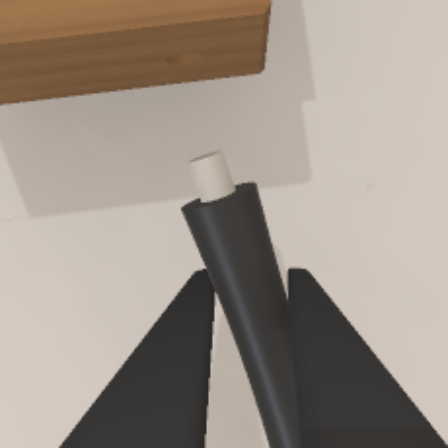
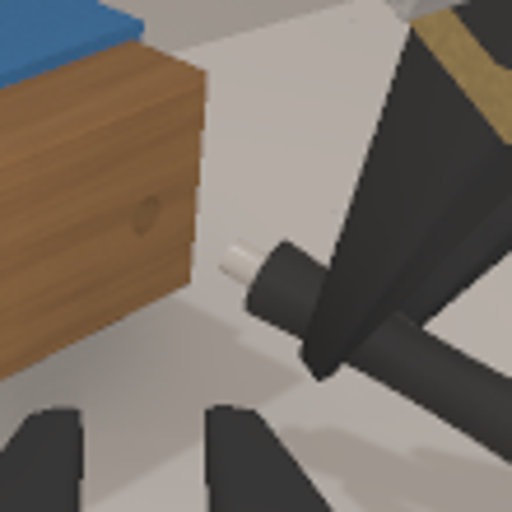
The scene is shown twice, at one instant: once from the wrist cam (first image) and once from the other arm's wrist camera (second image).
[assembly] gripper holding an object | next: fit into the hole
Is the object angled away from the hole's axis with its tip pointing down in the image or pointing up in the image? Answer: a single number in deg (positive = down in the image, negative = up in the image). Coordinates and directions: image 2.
-4

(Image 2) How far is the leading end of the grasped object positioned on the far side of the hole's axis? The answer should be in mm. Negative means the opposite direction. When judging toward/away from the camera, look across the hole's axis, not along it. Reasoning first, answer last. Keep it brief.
Image 2: tip at (229, 254), hole at (146, 215)
Image 1: tip at (205, 156), hole at (184, 58)
Let g be the gap along the axis, d the offset away from image 2's camera, and s the offset downward in image 2
s ≈ -0.2 mm
In image 2 it looks 10.5 mm out along the axis: 0.82 g + 0.57 d = 10.5
In image 1 it looks 1.1 mm across the axis (right is positive): 0.84 d - 0.54 s = 1.1
Solving: g = 12.0 mm, d = 1.2 mm
Answer: 1.2

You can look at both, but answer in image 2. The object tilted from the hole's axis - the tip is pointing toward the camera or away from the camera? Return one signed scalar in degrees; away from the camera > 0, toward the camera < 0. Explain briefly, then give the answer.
If it were straight, the object would be seen about 58° from end-on
It's seen about 75° from end-on
Its rear end leans 75 - 58 = 17° away from the camera, so its tip points toward the camera
Answer: -17
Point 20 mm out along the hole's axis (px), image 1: (204, 224)
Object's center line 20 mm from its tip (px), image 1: (258, 311)
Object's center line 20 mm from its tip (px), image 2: (379, 342)
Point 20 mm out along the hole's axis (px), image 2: (278, 280)
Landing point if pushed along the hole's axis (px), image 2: (151, 216)
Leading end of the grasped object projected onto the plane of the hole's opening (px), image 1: (193, 58)
